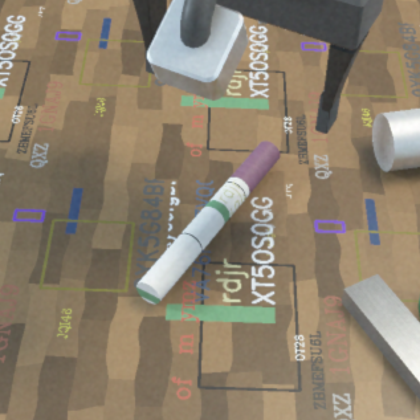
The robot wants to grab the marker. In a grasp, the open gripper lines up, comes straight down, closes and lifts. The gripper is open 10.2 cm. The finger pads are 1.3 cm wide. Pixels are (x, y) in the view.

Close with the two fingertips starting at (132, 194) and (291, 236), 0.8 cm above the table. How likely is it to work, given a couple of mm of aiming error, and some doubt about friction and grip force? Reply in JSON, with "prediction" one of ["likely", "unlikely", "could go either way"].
{"prediction": "could go either way"}
